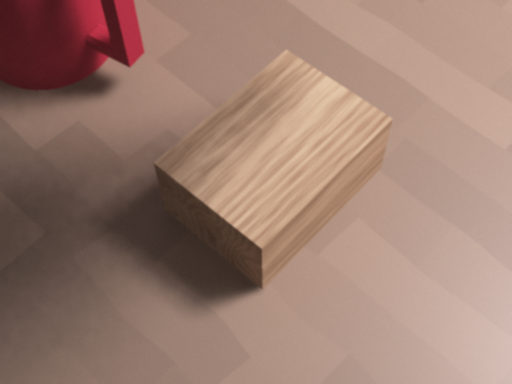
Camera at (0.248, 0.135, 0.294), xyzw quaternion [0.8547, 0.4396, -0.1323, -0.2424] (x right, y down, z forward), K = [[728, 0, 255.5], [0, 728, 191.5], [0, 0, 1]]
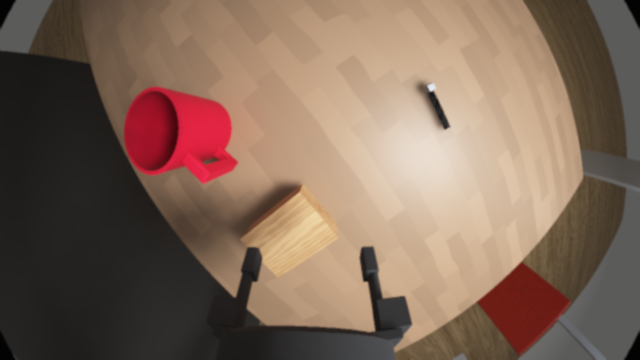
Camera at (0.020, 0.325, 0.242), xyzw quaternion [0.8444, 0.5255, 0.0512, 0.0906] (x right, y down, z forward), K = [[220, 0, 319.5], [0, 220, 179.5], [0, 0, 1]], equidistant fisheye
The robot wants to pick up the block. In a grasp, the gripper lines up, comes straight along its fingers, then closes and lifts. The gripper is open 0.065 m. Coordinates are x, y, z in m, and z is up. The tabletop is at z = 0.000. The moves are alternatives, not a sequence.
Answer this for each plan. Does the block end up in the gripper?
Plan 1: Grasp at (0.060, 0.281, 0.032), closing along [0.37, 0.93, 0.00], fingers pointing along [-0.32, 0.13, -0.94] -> No.
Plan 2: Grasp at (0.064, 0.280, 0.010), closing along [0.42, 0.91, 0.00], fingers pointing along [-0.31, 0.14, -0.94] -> No.
